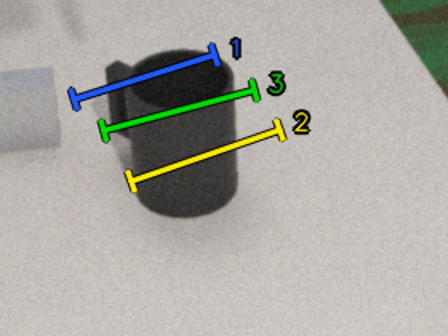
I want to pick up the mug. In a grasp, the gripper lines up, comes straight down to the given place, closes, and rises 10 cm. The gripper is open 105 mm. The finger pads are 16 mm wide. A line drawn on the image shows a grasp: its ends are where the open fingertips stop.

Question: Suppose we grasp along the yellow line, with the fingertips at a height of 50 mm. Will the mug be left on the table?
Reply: Yes.
